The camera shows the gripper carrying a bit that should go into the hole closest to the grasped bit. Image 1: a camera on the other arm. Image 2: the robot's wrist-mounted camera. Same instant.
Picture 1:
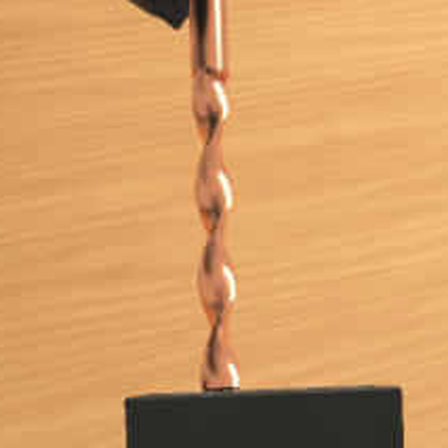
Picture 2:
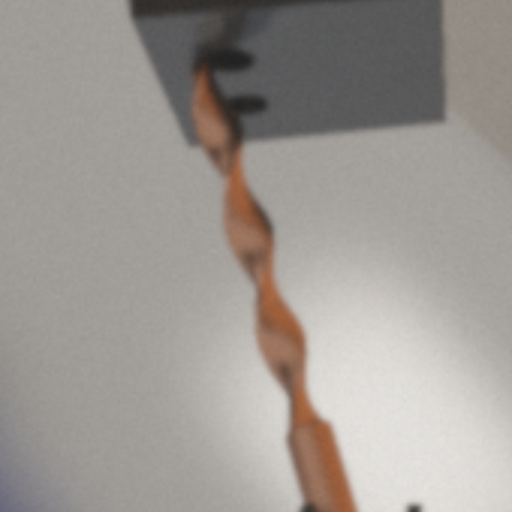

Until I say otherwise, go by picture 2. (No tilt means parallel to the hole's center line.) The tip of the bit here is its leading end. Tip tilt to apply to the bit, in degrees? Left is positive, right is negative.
-11.4°
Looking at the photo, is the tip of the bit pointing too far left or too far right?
It's pointing too far left.
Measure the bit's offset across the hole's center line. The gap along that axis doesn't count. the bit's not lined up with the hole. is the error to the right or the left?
to the left
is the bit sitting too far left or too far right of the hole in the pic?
too far left
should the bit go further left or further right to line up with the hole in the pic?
further right
